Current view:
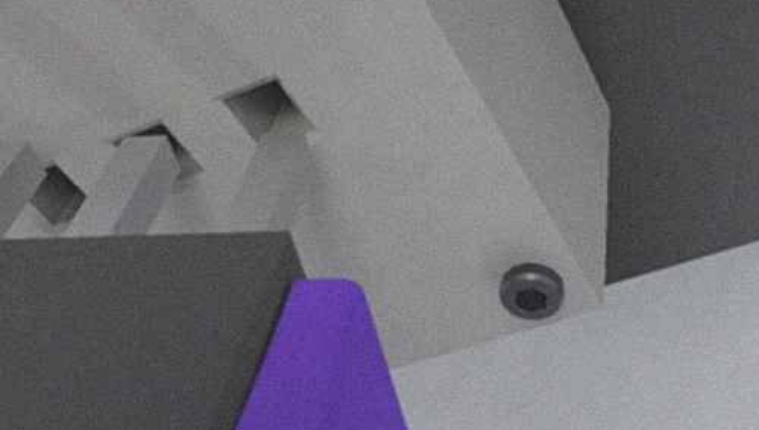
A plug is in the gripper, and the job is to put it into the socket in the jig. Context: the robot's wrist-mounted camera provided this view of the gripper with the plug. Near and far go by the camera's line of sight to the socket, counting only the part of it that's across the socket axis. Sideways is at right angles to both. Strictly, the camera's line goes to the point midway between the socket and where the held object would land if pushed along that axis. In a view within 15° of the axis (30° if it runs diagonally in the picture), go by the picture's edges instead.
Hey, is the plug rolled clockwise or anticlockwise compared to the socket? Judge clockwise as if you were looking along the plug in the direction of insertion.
Clockwise
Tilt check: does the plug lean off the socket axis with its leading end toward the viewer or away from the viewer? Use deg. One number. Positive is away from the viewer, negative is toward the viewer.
0
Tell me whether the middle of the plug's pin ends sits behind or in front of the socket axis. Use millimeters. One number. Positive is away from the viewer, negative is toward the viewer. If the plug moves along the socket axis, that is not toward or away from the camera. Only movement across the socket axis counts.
-3
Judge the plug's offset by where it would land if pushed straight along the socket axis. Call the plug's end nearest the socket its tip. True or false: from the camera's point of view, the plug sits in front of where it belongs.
True
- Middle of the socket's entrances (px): (155, 161)
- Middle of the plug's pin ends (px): (153, 153)
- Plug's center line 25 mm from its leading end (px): (31, 365)
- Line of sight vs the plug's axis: 42°
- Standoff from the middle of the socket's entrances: 2 mm
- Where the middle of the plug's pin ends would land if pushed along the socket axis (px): (161, 139)
